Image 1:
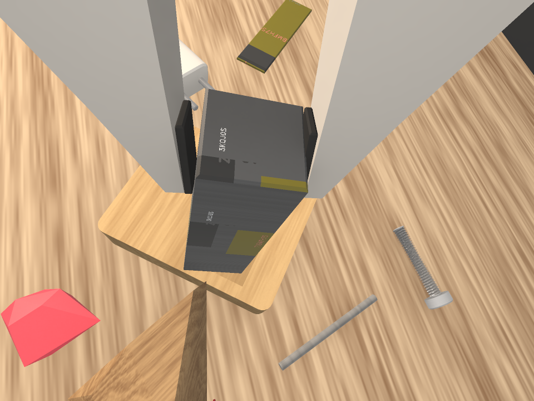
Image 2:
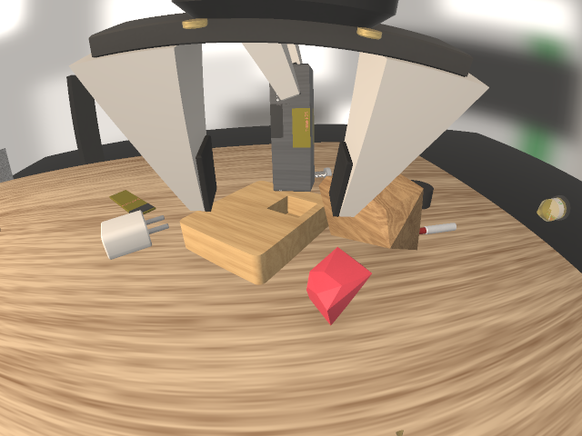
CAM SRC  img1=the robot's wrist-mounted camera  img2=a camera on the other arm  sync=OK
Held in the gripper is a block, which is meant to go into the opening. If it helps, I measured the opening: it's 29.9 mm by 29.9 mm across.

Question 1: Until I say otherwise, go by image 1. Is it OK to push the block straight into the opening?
No. Tilt the block's rear end 7 degrees left, pivoting on its tip. Twist it 24 degrees clockwise, as seen from its rear end. Move the block 8 mm right and 3 mm toward the top of the picture. Then push it straight in.
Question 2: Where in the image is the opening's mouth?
(229, 249)
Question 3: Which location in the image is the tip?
(214, 244)
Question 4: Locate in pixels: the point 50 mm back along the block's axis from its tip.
(231, 201)
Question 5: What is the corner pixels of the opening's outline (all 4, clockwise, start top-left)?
(218, 214), (265, 237), (242, 286), (191, 261)
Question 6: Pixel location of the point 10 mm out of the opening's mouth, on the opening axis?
(230, 244)
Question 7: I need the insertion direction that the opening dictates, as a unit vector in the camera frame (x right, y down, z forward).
[-0.14, 0.40, 0.91]
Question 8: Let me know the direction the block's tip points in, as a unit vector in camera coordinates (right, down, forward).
[-0.25, 0.42, 0.87]
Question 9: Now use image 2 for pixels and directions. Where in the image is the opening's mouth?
(292, 205)
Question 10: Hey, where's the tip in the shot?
(294, 186)
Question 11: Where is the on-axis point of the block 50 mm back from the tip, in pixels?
(293, 119)
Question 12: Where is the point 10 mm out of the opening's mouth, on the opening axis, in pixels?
(292, 194)
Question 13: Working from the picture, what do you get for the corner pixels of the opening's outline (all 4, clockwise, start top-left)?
(266, 208), (287, 195), (317, 203), (298, 218)
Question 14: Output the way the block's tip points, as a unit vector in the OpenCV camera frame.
[0.02, 0.93, 0.37]
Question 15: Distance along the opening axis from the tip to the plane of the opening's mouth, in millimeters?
20 mm
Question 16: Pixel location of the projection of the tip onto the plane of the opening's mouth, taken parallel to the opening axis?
(295, 210)
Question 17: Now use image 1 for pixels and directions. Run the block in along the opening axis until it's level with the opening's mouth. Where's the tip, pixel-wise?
(214, 254)
